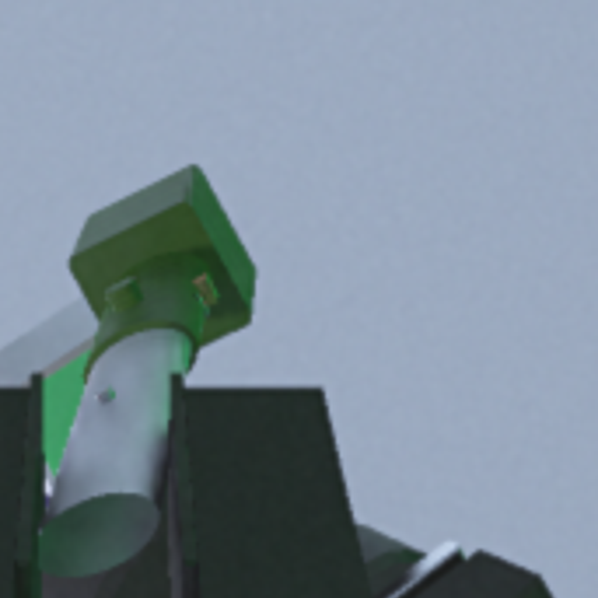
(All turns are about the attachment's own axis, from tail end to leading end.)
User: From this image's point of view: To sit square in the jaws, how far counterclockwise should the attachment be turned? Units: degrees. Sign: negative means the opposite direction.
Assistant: -29
